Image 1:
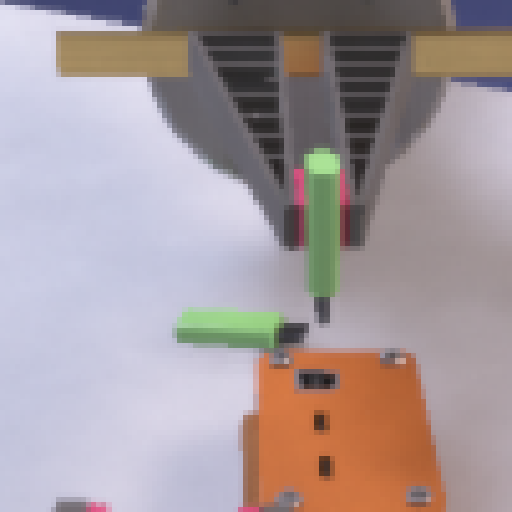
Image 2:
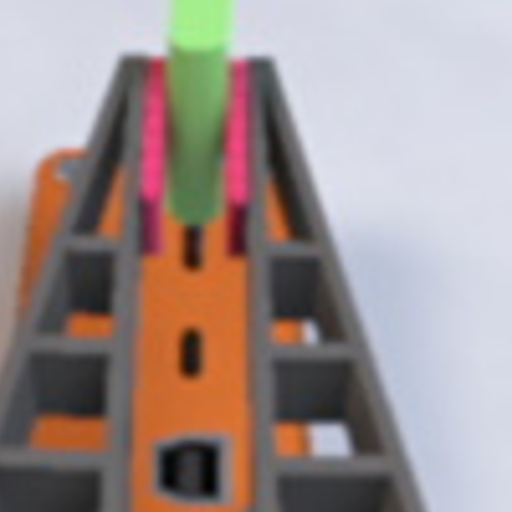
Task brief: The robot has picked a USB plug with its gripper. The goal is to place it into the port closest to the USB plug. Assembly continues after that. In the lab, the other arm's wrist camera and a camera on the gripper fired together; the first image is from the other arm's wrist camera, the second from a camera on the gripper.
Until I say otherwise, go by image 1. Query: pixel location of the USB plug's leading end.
(322,316)
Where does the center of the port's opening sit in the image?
(321,421)
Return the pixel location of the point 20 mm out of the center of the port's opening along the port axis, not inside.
(321,337)
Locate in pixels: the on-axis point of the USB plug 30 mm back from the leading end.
(322,178)
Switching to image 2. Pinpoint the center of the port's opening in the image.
(190,352)
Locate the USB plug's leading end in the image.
(192,228)
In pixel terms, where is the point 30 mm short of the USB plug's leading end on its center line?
(198,35)
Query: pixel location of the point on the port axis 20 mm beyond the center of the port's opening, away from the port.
(192,254)
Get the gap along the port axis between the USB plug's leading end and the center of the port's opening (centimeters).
2.47 cm
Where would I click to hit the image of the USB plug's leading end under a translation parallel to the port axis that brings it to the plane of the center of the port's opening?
(190,352)
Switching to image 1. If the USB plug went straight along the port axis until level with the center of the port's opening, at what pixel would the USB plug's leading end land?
(321,421)
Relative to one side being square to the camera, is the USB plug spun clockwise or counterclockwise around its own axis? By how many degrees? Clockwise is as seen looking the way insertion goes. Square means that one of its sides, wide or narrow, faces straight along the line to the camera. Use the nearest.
Unclear from this view: probably between 46° clockwise and 13° counterclockwise. A closer look or another angle would help.
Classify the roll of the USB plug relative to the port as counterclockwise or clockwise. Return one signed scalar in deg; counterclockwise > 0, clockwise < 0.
0
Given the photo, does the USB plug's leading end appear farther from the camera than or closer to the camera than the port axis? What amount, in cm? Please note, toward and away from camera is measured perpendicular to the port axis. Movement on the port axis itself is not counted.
0.00 cm
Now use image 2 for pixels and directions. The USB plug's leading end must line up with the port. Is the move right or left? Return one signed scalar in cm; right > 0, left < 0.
0.00
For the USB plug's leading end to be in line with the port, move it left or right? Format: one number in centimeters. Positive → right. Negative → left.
0.00
